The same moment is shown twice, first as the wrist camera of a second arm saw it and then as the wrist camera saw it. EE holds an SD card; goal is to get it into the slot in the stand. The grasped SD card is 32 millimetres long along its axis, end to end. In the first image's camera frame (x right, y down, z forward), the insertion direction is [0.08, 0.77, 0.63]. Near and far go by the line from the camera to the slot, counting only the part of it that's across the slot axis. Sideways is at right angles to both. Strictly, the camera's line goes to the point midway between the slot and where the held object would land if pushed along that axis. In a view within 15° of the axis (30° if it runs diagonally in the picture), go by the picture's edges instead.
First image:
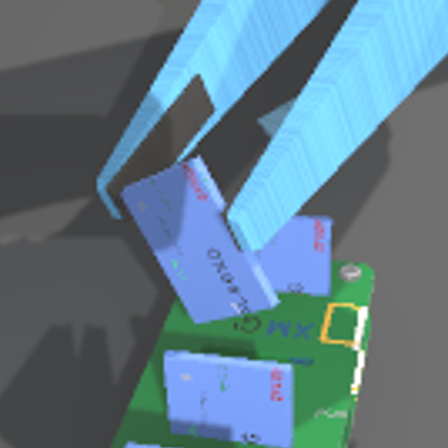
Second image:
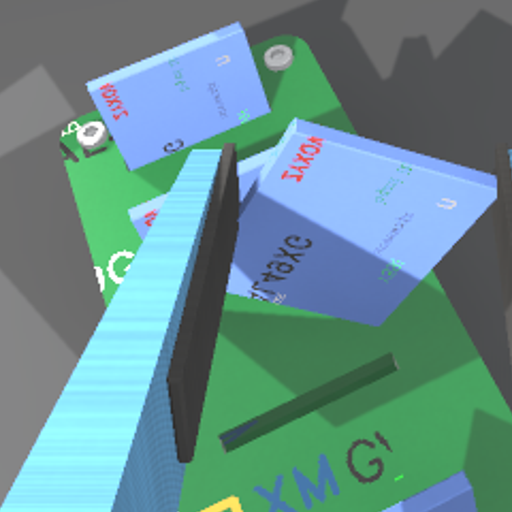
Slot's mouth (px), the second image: [309, 401]

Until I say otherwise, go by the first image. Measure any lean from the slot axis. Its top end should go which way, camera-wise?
Toward the camera.

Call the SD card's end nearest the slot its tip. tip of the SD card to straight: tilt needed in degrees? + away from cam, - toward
+20°
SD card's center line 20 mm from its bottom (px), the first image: [187, 228]
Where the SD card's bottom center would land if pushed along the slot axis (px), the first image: [238, 371]
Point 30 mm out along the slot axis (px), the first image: [252, 236]
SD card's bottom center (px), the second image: [290, 299]
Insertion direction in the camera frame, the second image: [0.13, 0.67, 0.73]
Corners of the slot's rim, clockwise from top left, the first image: [202, 344], [314, 357], [312, 365], [199, 352]

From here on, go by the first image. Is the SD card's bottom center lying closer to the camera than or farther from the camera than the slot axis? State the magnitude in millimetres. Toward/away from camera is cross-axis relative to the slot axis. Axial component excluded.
5.1 mm closer

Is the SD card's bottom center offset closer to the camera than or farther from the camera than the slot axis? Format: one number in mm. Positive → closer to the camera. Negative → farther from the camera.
5.1

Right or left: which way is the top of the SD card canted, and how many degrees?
Left, 26 degrees

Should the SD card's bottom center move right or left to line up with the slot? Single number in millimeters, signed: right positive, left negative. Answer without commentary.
3.9
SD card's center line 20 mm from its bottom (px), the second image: [355, 215]
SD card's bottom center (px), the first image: [235, 314]
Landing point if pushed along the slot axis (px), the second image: [312, 355]

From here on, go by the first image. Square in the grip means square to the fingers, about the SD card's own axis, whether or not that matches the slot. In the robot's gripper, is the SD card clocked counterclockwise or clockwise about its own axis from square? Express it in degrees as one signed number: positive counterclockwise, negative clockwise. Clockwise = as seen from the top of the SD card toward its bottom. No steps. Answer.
0
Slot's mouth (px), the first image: [256, 355]

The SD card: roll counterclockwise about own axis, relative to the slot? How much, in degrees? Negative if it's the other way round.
-24

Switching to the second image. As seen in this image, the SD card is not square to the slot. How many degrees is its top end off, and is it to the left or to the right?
30 degrees, to the right

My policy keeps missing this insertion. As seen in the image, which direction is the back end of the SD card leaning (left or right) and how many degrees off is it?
Right, 30 degrees
